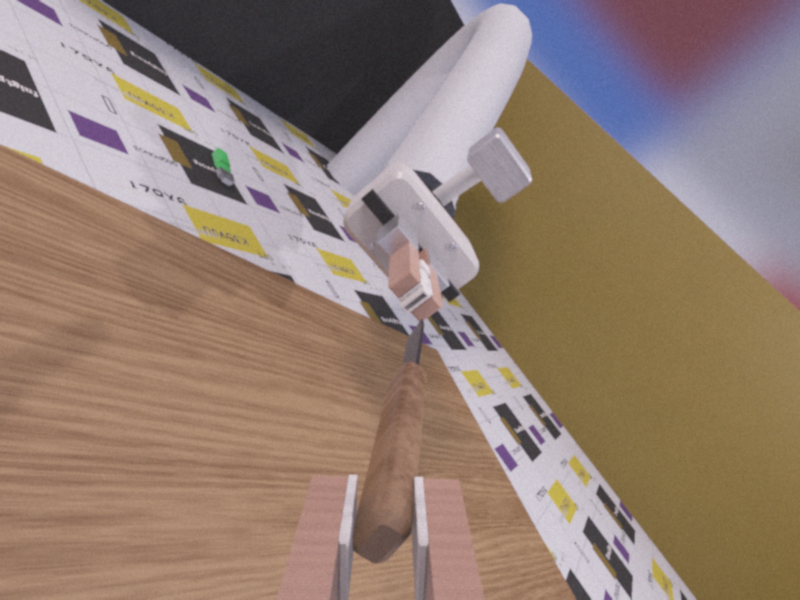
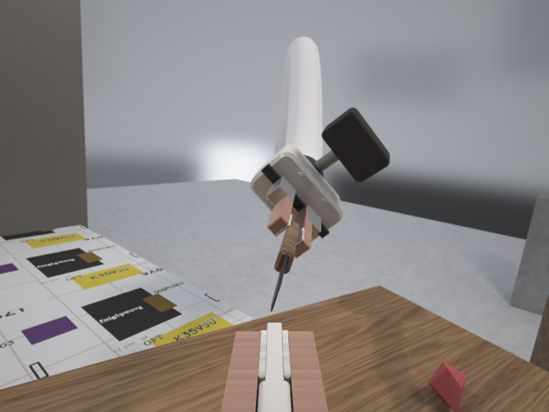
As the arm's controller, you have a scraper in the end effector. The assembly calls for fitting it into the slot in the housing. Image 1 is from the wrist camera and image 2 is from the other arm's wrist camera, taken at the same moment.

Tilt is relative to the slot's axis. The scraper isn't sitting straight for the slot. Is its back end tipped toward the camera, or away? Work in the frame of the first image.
Toward
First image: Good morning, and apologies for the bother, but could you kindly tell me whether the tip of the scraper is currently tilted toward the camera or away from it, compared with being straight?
Away
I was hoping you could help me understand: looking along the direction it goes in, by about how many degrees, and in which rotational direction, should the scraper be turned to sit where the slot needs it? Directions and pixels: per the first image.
17.2° clockwise
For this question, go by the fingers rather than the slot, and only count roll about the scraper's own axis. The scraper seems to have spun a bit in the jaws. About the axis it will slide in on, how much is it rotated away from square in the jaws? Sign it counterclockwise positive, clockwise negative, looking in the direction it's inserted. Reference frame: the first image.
-31.4°
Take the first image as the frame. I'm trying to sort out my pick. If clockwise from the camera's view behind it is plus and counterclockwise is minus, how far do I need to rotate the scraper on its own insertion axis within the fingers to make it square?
-31.4°
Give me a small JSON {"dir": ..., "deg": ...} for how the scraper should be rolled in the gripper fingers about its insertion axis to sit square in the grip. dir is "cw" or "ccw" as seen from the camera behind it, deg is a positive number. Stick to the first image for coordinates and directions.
{"dir": "ccw", "deg": 31.4}
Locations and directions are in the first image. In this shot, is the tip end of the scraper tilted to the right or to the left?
It's tilted to the right.
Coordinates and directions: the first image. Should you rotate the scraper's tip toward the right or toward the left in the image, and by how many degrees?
Toward the left, 5.0°
